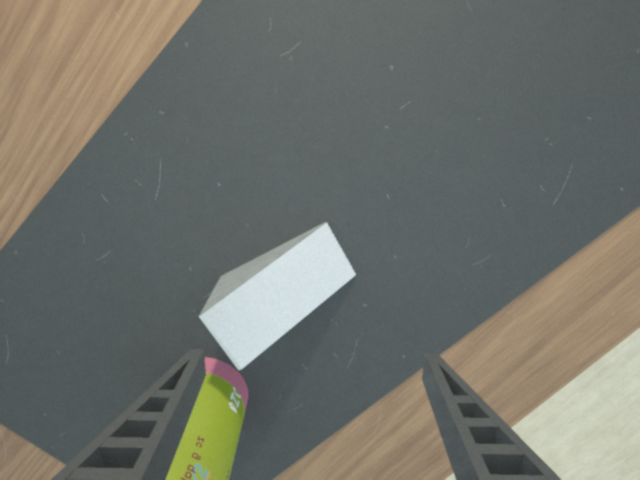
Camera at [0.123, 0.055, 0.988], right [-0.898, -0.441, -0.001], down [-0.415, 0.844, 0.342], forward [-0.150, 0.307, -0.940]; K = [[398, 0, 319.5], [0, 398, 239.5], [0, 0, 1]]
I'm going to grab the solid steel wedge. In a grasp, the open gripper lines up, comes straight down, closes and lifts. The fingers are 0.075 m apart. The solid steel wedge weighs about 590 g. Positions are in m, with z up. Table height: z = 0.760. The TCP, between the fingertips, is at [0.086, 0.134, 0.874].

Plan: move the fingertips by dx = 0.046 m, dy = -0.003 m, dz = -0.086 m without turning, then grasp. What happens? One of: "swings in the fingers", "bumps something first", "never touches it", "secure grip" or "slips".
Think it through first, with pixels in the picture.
Open fingertips: [169, 223] and [311, 226]
Their height above the table: 0.028 m
Way in: clear.
Between the pads: nothing. They close 0.021 m to the side of it.
Answer: never touches it

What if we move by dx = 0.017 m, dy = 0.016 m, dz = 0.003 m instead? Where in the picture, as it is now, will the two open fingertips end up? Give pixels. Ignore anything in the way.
[139, 385] and [358, 389]

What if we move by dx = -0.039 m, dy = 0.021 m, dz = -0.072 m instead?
[294, 333] and [432, 336]

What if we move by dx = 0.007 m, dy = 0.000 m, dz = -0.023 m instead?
[204, 319] and [394, 323]
